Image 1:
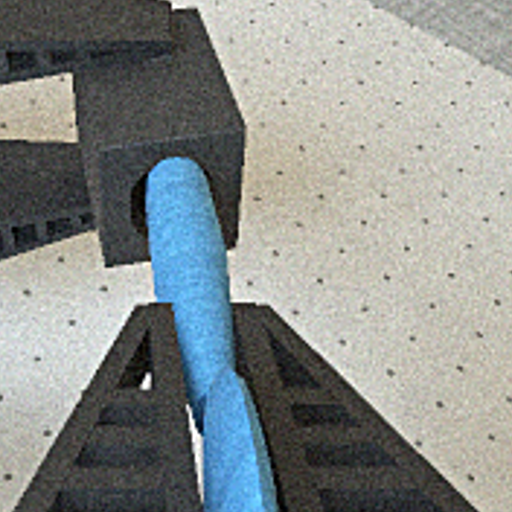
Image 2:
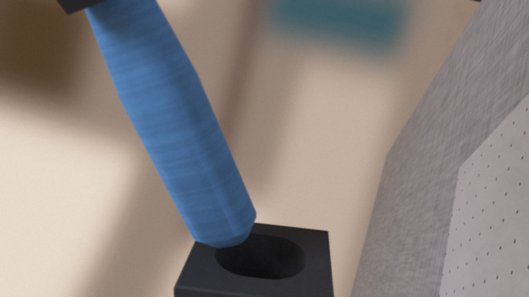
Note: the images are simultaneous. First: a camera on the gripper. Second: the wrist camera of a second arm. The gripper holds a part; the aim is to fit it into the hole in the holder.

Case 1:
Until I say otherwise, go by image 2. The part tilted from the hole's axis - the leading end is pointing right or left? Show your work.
Leading end at (230, 236)
50 mm back along its center line: (129, 24)
If it were straight, that would be at (241, 6)
The difference has a component of 108.3 px left
At about 5.56 px/mm, that's 108.3 / 5.56 = 19.5 mm
Its rear end leans asin(19.5 / 50) = 23° that way, so its leading end points right
So: Right

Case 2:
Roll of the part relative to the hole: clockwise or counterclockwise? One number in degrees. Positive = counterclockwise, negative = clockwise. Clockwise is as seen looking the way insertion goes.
-4

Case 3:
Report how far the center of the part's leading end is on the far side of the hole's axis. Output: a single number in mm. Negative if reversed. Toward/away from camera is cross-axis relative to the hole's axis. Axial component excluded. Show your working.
Image 2: leading end at (230, 236), hole at (260, 254)
Image 1: leading end at (174, 190), hole at (172, 203)
Let g be the gap along the axis, d the offset away from image 2's camera, and s the offset to the right in image 2
s ≈ -7.3 mm
In image 2 it looks 3.3 mm out along the axis: 0.81 g + 0.58 d + 0.03 s = 3.3
In image 1 it looks 1.1 mm across the axis (right is positive): 0.99 d - 0.11 s = 1.1
Solving: g = 4.1 mm, d = 0.3 mm
So: 0.3

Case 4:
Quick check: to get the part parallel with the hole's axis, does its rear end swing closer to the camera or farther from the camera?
Farther

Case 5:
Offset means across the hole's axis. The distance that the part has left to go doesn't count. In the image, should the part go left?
No
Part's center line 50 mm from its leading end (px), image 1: (197, 314)
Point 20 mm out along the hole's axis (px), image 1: (194, 276)
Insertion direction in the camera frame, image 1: [-0.16, -0.72, 0.68]
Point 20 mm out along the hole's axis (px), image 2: (267, 176)
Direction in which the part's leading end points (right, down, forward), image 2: [0.32, 0.85, 0.42]
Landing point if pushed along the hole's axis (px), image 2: (229, 251)
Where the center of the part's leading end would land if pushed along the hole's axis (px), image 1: (170, 175)

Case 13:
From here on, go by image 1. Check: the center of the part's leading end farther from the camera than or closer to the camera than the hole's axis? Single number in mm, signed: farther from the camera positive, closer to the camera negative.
-7.2

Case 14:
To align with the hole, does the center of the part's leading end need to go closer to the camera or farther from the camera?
Farther
